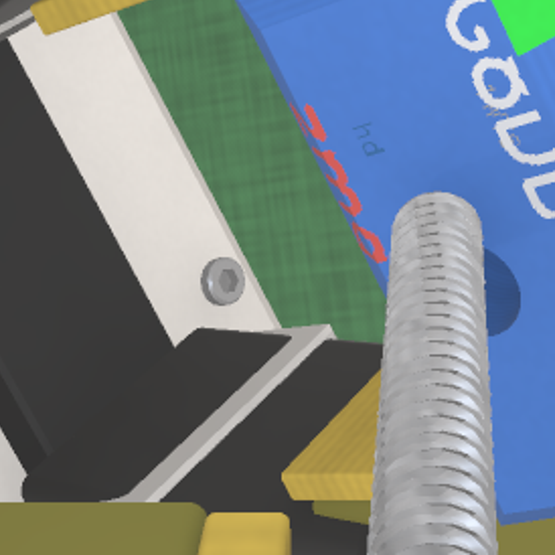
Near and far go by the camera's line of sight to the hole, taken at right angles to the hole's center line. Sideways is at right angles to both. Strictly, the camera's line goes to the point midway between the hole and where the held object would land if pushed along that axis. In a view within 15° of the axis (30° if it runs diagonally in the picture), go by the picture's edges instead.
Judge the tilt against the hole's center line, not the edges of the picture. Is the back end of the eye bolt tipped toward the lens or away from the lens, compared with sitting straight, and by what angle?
Toward the lens, 14°
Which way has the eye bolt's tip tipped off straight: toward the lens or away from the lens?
Away from the lens, by 14°.
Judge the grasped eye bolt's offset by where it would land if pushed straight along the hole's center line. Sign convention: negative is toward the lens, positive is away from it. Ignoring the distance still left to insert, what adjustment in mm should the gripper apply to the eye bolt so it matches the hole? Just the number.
2.8
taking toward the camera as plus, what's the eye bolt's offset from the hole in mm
+2.8 mm
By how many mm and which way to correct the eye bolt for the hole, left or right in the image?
3.3 mm right
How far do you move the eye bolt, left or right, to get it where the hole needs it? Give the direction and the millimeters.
3.3 mm right
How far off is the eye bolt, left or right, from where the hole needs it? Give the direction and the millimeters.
3.3 mm left
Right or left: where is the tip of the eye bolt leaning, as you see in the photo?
left
